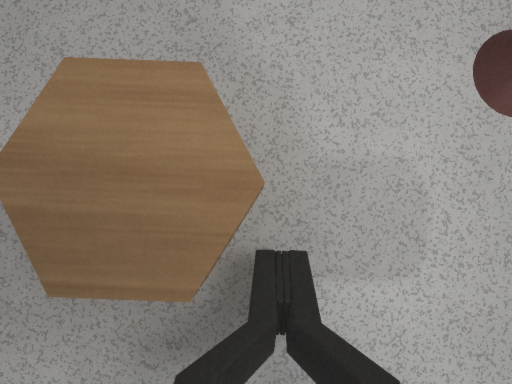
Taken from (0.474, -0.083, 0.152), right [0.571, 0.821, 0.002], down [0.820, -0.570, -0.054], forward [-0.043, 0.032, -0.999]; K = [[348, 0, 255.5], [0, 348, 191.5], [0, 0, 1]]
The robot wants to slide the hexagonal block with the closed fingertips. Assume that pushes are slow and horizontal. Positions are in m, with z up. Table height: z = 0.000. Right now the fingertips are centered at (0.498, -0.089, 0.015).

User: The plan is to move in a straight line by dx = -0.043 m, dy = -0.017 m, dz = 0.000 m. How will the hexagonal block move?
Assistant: It slides along with almost no turn.
